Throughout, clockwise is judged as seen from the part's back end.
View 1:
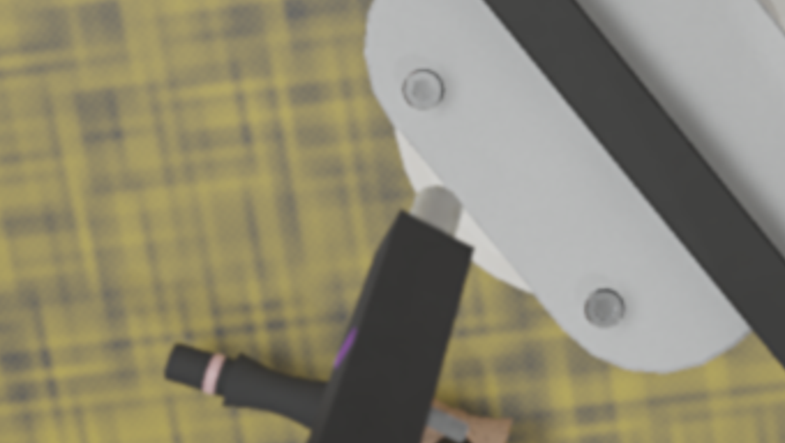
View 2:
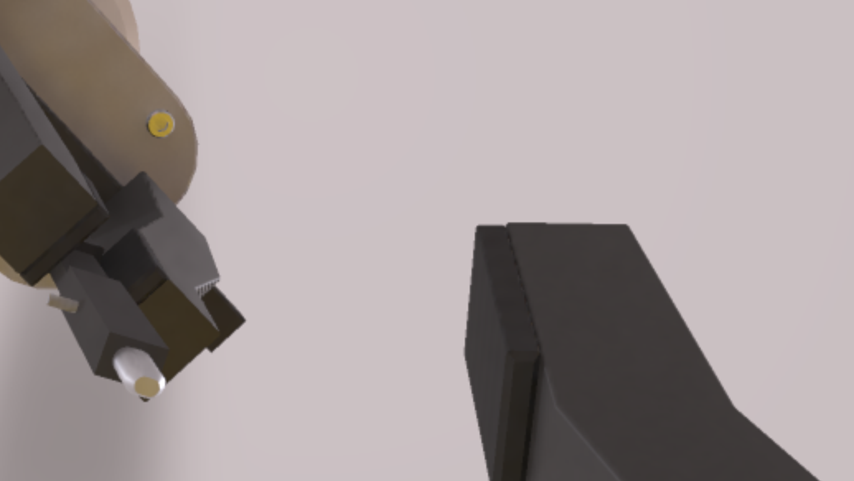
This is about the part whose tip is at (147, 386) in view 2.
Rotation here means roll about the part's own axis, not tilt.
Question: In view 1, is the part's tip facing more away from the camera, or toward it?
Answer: Away
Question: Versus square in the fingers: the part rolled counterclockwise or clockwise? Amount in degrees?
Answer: 28 degrees clockwise
